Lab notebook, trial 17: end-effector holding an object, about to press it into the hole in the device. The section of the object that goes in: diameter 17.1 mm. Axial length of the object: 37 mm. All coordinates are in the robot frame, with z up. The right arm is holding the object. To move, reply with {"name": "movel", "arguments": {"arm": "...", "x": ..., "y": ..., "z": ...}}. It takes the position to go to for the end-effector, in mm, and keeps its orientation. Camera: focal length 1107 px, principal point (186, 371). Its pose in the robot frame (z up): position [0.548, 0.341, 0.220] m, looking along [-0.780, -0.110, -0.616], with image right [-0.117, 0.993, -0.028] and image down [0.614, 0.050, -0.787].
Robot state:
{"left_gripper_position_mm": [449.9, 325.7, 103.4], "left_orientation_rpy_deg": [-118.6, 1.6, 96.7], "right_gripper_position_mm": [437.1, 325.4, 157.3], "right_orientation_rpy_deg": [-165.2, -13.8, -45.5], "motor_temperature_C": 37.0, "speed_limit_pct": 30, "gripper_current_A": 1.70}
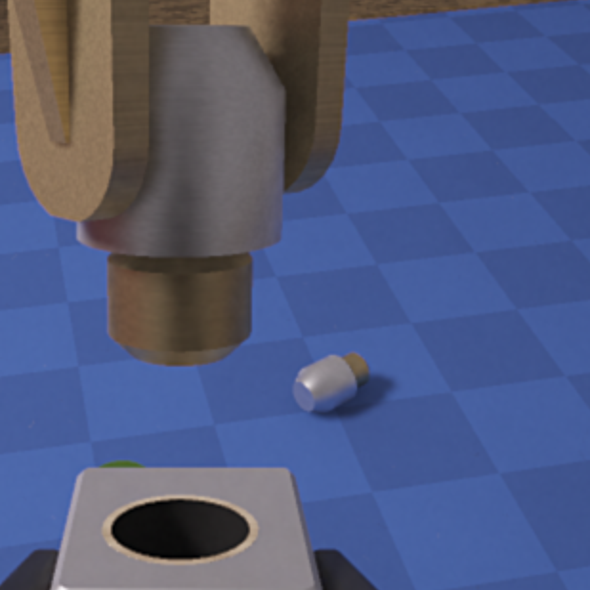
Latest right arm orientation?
[-165.2, -13.8, -45.5]

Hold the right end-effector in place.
{"name": "movel", "arguments": {"arm": "right", "x": 437.1, "y": 325.4, "z": 157.3}}
